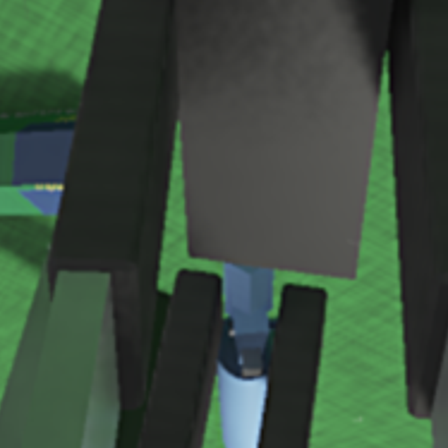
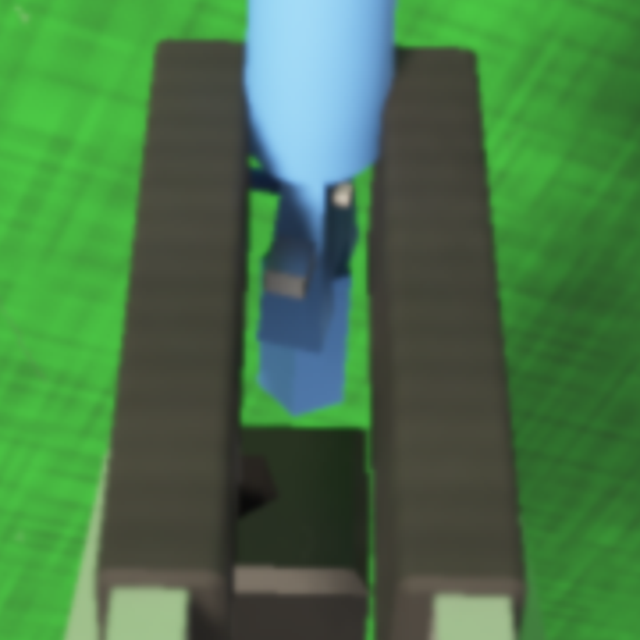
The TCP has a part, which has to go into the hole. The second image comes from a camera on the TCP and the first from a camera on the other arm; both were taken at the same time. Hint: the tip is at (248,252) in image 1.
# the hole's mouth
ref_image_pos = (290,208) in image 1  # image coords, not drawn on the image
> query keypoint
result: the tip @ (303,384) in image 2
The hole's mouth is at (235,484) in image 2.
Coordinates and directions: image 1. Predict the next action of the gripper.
Twist the part 14° counterclockwise, as seen from its back end. Shift the part 4.6 mm right and 0.8 mm toward the camera. Then guide it straight in.
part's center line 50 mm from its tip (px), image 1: (246,425)
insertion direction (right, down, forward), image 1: [0.04, -0.68, -0.73]
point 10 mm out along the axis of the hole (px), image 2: (235,395)
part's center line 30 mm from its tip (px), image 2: (320,46)
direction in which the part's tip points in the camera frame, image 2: [-0.04, 0.71, 0.70]
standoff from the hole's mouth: 11.2 mm
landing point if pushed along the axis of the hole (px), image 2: (299,483)
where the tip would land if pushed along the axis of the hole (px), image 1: (248,201)

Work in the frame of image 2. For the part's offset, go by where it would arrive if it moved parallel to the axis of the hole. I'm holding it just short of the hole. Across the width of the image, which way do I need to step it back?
To the left.

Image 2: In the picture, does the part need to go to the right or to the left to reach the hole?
It needs to go to the left.
